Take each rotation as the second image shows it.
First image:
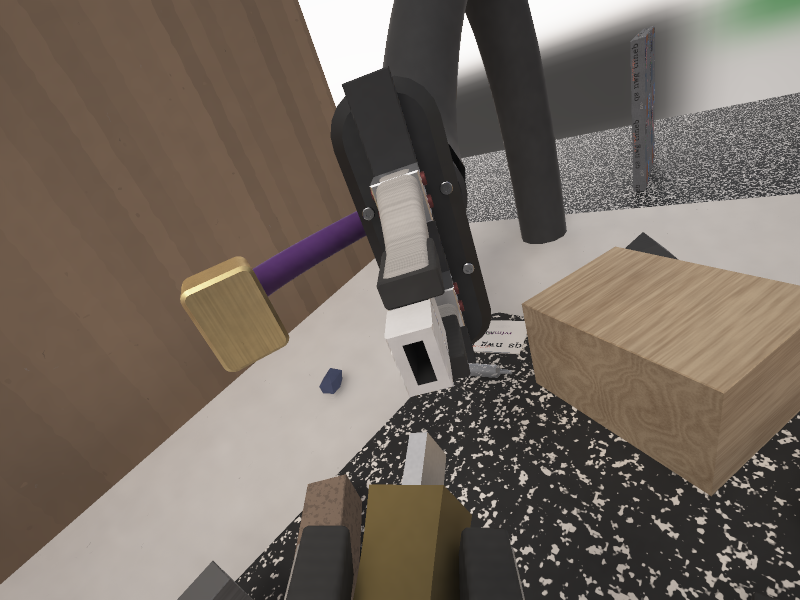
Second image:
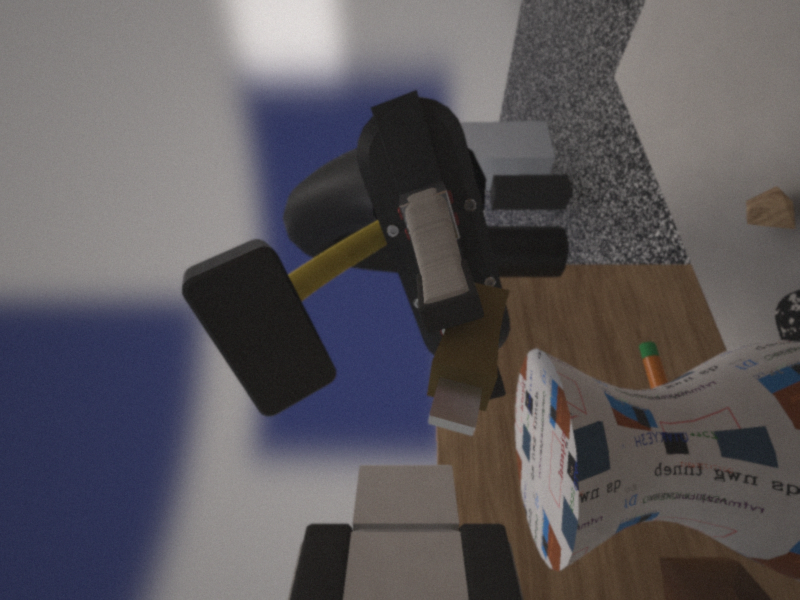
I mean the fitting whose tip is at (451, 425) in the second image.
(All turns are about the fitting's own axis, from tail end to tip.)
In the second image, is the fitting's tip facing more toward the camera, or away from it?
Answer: toward
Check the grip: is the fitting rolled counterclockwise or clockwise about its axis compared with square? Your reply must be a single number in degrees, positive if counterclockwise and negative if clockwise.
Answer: -25
